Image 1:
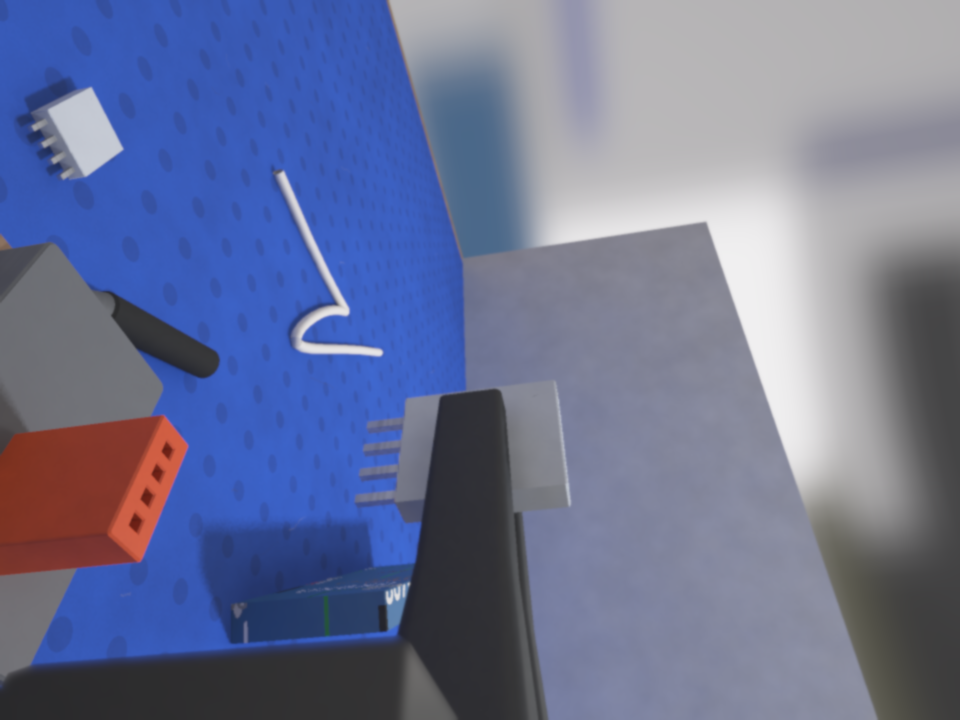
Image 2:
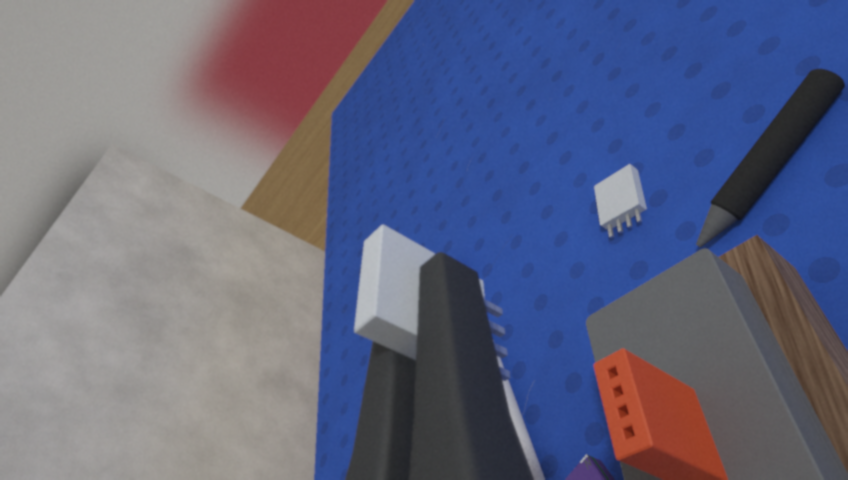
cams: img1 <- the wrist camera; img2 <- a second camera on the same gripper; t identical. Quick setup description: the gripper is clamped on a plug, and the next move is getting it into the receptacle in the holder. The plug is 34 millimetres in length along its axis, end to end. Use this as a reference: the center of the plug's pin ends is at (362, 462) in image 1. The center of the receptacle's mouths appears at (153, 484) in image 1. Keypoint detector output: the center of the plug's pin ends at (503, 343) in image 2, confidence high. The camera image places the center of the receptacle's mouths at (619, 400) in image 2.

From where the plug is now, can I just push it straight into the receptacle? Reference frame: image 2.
Yes. It's lined up and straight, so slide it straight in.
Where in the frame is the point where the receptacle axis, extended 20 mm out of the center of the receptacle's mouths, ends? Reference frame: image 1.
(260, 472)
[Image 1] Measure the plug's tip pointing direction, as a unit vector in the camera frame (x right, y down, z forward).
[-0.98, 0.13, 0.13]
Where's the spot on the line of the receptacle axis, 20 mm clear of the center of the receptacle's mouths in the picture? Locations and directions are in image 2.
(562, 372)
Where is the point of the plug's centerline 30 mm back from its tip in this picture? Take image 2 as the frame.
(385, 283)
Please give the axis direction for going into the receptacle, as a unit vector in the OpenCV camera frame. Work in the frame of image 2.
[0.77, 0.45, 0.44]
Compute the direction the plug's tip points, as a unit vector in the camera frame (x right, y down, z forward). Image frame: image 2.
[0.77, 0.45, 0.44]
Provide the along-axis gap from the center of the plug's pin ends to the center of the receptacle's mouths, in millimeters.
38 mm
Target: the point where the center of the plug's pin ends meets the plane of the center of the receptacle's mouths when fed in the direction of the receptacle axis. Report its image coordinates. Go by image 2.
(620, 402)
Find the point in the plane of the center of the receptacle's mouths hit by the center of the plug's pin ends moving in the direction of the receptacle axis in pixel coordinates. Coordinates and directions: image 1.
(152, 486)
